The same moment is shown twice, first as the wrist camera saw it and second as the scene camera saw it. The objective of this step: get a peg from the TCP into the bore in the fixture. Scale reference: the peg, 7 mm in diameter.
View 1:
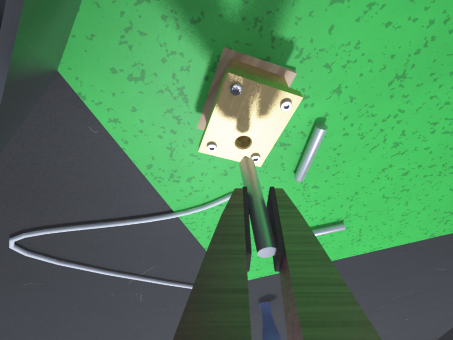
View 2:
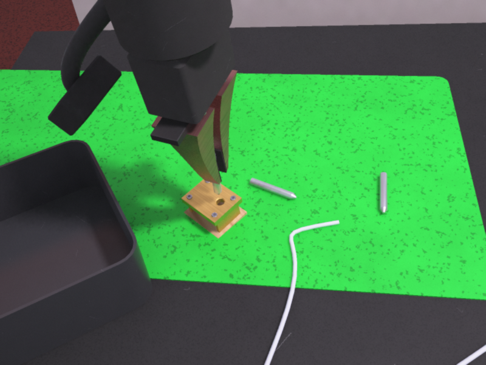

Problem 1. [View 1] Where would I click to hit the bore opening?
(243, 142)
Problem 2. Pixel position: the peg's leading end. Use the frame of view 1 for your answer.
(245, 157)
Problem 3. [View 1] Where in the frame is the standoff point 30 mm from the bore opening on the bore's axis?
(249, 188)
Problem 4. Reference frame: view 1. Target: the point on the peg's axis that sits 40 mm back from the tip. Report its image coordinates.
(262, 231)
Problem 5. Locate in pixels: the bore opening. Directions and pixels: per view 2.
(220, 201)
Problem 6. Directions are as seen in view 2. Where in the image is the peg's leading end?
(218, 194)
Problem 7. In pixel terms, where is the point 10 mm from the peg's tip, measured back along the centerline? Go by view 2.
(217, 186)
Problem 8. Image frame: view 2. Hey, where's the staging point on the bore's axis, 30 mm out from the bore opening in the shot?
(214, 180)
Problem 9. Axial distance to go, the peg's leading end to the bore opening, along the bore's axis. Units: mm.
10.8 mm
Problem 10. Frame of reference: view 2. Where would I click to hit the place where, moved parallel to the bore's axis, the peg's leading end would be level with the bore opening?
(220, 201)
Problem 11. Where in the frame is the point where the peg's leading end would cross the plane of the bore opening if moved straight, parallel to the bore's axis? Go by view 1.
(243, 142)
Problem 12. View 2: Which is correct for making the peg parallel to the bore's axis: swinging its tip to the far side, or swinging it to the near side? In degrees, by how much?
Far side, 3°
